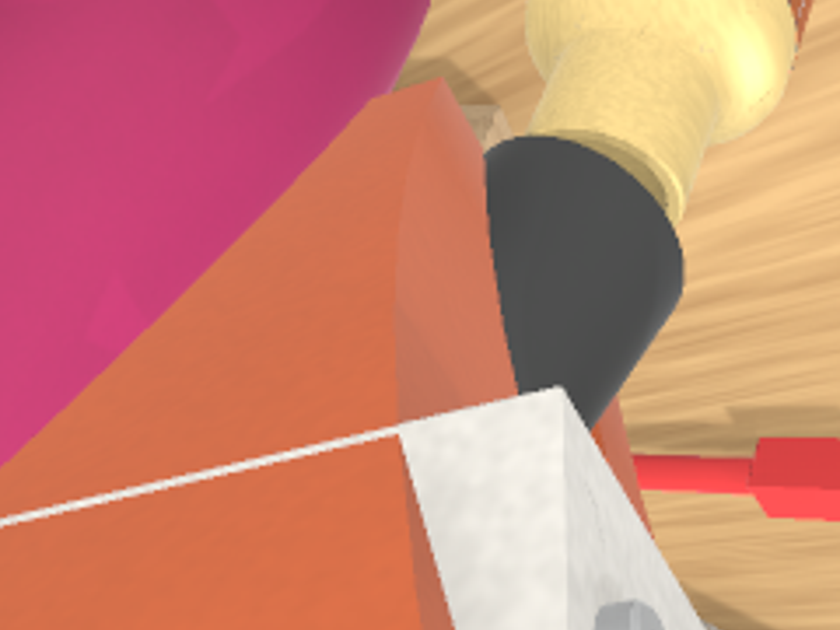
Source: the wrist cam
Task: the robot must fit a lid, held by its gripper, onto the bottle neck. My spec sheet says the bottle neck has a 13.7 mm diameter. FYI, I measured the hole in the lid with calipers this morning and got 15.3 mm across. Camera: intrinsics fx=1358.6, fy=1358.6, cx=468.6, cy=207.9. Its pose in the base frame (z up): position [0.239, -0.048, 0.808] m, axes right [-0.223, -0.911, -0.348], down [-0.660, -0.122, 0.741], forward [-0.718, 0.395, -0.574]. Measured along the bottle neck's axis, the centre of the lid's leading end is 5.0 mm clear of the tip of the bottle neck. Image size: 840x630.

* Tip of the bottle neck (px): (596, 189)
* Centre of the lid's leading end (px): (573, 236)
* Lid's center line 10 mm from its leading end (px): (507, 318)
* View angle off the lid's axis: 48 deg
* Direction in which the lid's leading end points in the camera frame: [0.52, -0.56, 0.64]
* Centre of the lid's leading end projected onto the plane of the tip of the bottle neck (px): (593, 188)
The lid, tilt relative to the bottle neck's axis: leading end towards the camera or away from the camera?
Away
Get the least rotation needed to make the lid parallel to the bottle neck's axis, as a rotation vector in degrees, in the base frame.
[8, -12, 0]
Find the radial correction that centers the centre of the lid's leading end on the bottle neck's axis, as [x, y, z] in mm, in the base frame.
[-0.1, -0.3, 0.0]
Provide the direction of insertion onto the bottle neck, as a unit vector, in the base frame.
[0.00, 0.00, -1.00]
